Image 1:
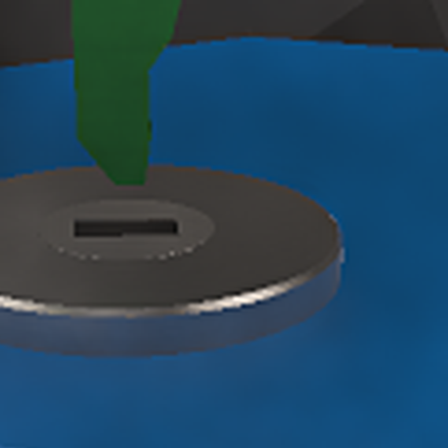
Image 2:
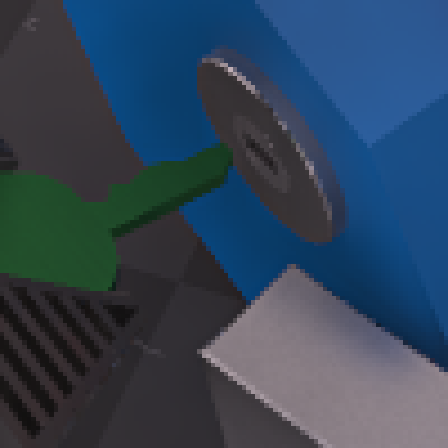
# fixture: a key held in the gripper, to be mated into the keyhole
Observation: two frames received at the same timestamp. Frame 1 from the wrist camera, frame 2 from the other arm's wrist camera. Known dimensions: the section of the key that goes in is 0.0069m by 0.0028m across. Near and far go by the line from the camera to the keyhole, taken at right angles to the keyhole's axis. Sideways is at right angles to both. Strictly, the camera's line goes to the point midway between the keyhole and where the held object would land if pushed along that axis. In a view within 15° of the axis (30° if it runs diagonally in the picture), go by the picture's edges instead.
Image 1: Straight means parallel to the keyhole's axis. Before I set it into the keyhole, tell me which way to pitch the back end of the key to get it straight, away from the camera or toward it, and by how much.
Away from the camera by 11.2°
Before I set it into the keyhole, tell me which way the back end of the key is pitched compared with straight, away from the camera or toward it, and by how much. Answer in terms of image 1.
Toward the camera by 11.2°
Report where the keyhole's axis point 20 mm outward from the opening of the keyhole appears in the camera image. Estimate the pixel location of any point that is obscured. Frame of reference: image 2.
(145, 230)
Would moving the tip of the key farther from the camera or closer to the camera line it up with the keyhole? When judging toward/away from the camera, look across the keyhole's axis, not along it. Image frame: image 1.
farther
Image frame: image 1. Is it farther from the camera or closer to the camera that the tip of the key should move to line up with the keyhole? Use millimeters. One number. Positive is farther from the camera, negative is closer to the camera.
4
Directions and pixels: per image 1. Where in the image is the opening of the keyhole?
(125, 228)
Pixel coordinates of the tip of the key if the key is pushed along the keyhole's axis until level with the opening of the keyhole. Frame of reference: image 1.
(130, 250)
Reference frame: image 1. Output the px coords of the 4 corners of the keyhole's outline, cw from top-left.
(73, 221), (176, 219), (178, 235), (73, 237)
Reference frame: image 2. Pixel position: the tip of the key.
(228, 152)
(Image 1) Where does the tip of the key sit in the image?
(129, 173)
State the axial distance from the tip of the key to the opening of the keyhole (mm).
5 mm
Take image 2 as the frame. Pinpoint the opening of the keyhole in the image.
(261, 153)
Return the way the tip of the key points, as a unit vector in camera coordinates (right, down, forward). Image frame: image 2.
[0.77, -0.33, 0.55]
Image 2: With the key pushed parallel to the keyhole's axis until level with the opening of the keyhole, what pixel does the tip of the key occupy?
(256, 133)
